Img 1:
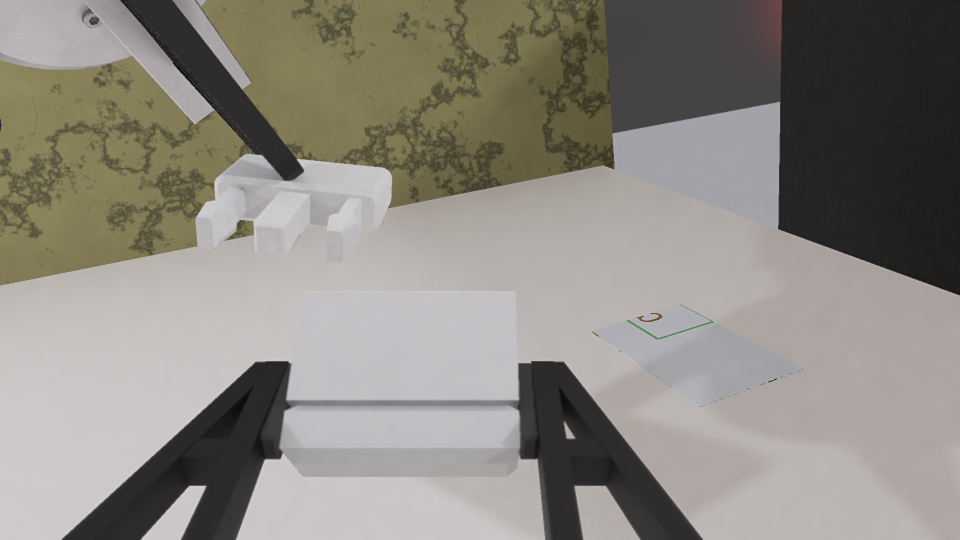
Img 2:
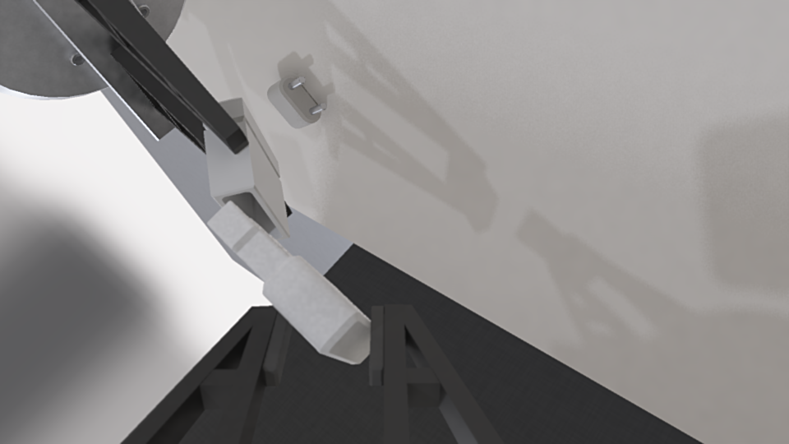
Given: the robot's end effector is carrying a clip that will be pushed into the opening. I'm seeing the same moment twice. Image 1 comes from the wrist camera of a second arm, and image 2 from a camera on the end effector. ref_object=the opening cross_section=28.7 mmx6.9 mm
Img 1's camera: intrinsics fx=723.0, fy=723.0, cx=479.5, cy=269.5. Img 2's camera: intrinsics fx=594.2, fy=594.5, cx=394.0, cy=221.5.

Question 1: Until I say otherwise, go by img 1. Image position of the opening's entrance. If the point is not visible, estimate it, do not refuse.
(411, 305)

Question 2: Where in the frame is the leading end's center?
(269, 240)

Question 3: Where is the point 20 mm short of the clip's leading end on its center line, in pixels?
(301, 199)

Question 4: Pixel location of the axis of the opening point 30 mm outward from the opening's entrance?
(419, 154)

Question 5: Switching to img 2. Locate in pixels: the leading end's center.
(243, 231)

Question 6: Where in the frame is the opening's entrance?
(254, 219)

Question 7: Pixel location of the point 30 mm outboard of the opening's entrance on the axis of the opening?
(271, 339)

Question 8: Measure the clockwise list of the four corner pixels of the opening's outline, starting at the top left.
(219, 198), (250, 190), (283, 237), (258, 243)

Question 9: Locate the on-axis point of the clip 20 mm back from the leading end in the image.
(313, 300)

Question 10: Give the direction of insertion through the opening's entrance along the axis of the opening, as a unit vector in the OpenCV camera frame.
[-0.22, -0.89, 0.39]

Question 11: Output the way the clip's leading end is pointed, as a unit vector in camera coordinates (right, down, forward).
[-0.72, -0.63, 0.28]

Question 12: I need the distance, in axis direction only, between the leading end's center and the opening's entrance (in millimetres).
14.4

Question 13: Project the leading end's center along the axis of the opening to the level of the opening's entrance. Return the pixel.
(235, 168)

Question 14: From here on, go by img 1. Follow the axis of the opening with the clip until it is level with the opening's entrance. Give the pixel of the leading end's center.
(256, 315)

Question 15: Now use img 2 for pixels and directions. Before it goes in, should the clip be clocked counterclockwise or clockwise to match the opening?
clockwise

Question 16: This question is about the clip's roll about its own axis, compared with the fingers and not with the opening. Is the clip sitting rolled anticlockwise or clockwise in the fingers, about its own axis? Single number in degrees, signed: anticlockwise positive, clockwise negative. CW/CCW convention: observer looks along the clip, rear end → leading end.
10.0

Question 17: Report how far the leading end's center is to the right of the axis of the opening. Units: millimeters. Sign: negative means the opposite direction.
-2.7

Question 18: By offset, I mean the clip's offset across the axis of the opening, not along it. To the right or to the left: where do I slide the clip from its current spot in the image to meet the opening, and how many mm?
To the right, 2.7 mm

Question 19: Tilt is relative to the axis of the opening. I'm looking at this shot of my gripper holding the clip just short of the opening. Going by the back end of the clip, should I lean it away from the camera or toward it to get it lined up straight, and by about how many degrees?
Away from the camera, 6.3°

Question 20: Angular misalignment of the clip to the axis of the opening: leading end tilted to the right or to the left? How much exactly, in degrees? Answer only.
33.0 degrees left

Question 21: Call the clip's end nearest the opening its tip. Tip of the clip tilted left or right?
Left

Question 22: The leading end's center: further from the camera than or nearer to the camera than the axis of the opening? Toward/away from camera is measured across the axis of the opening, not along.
Nearer

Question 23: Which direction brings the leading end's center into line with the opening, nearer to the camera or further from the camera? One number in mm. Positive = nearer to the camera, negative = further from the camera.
-25.1

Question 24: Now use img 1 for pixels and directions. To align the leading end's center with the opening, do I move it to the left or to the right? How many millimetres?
23.5 mm right

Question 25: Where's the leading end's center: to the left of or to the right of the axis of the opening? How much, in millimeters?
23.5 mm left

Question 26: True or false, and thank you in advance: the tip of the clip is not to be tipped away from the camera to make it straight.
False
